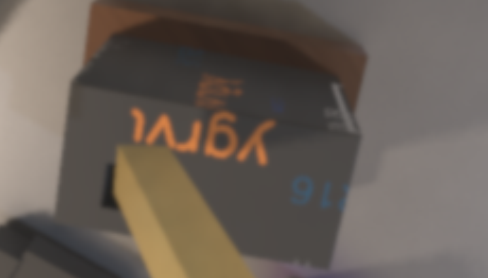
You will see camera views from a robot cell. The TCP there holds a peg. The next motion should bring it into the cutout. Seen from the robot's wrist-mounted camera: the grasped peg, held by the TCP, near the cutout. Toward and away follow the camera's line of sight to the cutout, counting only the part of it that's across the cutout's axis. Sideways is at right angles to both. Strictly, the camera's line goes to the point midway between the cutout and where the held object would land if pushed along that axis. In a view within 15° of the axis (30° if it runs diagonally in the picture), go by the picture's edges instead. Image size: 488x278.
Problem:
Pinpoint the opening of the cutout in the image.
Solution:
(127, 189)
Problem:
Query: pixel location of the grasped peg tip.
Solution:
(140, 168)
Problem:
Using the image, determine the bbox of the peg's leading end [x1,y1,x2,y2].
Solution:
[116, 146, 164, 188]
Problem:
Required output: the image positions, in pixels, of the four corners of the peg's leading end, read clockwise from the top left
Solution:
(120, 146), (164, 147), (159, 188), (116, 188)
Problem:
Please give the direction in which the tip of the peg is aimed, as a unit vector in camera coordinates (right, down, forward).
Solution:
[-0.32, -0.37, 0.87]
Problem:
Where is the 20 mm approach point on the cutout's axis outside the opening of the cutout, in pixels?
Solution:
(112, 227)
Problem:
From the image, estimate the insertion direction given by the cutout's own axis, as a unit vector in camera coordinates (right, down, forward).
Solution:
[0.00, -0.34, 0.94]
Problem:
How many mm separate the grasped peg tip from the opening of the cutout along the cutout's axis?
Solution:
12.9 mm
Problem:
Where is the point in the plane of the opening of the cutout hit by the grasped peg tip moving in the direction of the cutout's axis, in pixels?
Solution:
(148, 147)
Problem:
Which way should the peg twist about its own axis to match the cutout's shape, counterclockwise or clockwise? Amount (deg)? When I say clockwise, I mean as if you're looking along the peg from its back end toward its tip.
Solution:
Clockwise, 3°
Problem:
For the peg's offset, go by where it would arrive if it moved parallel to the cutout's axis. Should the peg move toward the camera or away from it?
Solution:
away
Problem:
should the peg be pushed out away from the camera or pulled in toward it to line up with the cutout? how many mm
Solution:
pushed out away from the camera, 10.4 mm
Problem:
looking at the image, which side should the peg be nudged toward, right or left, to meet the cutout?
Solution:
left
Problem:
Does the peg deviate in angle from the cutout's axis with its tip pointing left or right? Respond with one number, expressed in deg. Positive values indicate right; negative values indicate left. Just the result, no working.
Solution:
-18
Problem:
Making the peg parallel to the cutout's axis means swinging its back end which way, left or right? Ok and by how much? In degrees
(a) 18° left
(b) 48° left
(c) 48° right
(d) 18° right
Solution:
a
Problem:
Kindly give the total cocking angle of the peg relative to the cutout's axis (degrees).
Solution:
19°
